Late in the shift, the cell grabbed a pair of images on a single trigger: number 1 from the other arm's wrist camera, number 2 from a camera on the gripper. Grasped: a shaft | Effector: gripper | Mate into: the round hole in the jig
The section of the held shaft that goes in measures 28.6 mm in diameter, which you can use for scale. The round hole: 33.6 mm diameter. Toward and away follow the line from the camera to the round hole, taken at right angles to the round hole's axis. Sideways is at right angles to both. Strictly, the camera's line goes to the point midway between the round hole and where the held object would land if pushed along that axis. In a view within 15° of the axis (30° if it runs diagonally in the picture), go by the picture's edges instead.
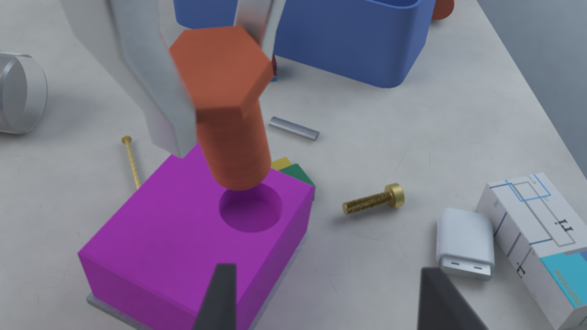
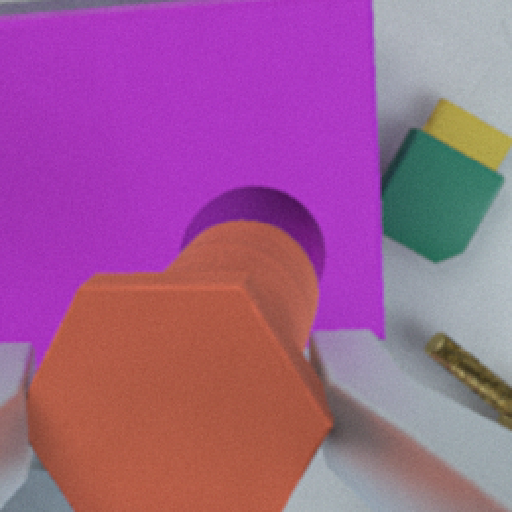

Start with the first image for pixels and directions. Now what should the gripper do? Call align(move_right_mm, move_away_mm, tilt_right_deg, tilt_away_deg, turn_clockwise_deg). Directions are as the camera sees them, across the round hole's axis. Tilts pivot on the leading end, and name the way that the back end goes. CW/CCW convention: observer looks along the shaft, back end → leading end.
align(5.9, 3.5, 10, 12, 0)
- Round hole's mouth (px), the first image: (251, 206)
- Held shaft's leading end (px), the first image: (240, 163)
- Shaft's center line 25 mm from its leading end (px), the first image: (231, 133)
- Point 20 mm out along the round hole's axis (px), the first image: (252, 181)
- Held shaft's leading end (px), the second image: (245, 292)
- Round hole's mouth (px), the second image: (252, 258)
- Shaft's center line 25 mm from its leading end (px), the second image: (223, 329)
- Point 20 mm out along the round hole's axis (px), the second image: (264, 282)
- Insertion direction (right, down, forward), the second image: [-0.08, -0.24, 0.97]
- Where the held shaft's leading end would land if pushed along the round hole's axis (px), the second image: (226, 245)
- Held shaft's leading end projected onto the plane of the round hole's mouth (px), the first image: (239, 211)
